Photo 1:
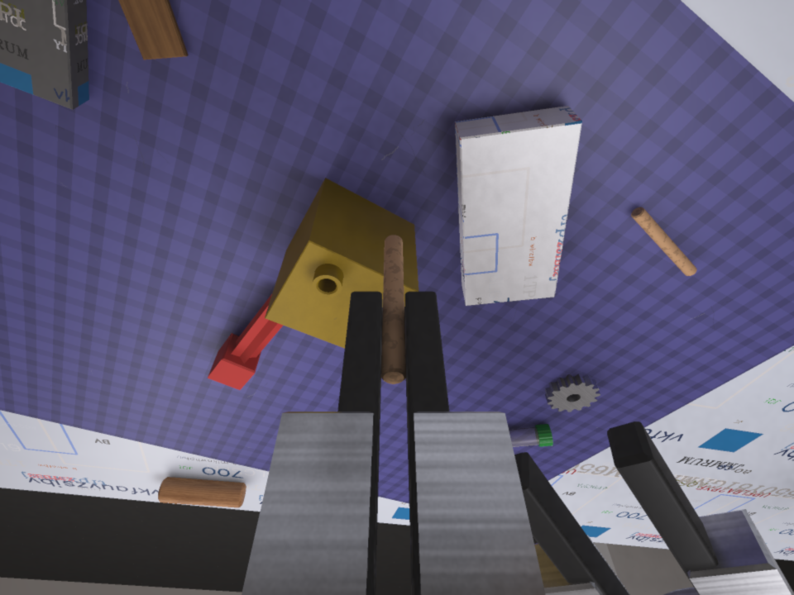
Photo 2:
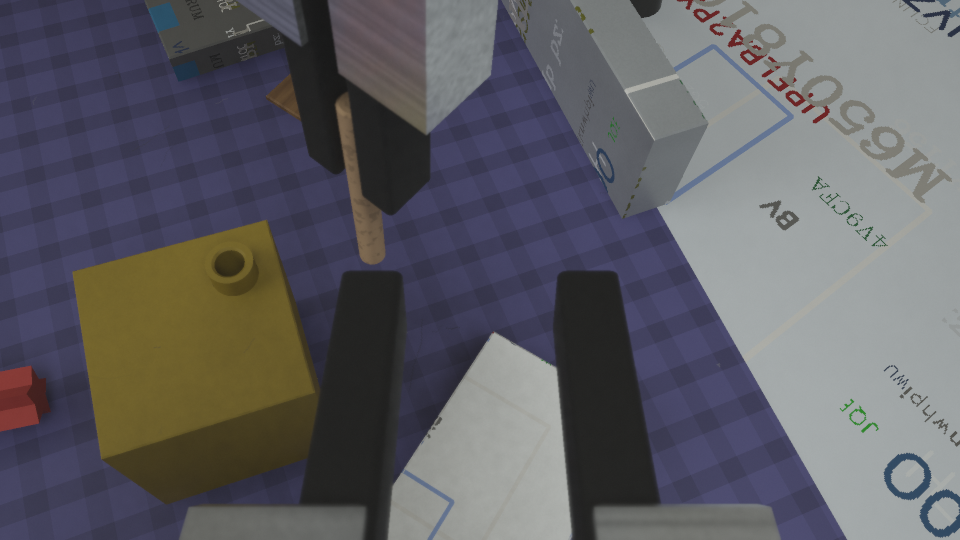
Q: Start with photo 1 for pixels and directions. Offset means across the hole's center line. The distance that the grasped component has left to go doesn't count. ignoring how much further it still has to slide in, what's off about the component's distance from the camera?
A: it's too close

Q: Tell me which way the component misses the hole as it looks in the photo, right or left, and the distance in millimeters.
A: Right, 23.3 millimeters
